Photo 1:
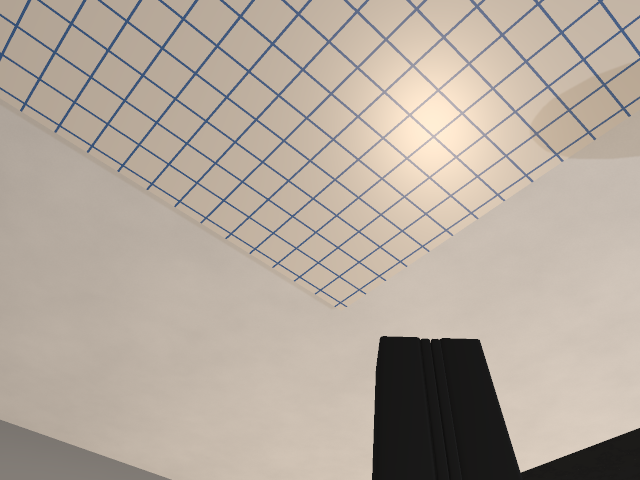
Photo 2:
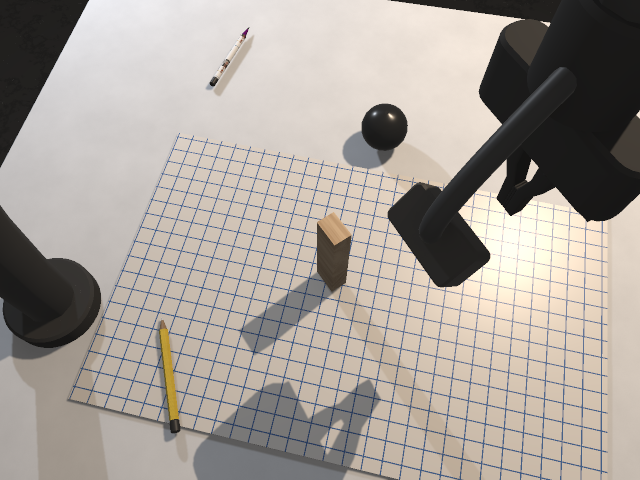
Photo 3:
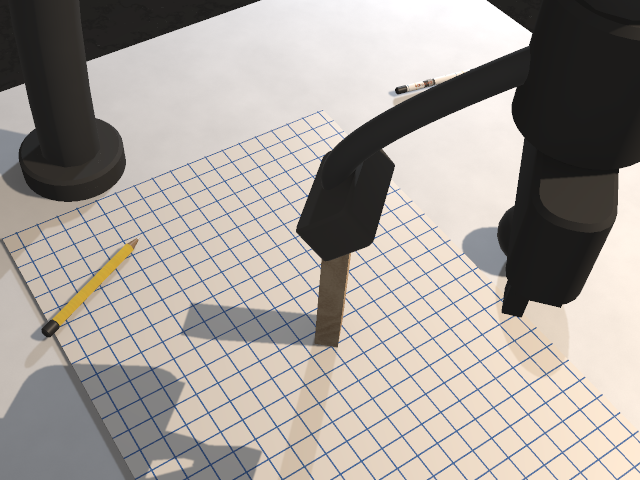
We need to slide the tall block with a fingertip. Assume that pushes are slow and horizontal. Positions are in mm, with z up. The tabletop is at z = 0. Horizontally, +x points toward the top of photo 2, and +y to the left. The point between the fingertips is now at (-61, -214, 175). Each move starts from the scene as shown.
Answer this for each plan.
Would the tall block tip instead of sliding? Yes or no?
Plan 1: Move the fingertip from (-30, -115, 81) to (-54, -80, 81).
Yes
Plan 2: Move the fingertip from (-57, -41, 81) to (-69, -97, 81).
Yes
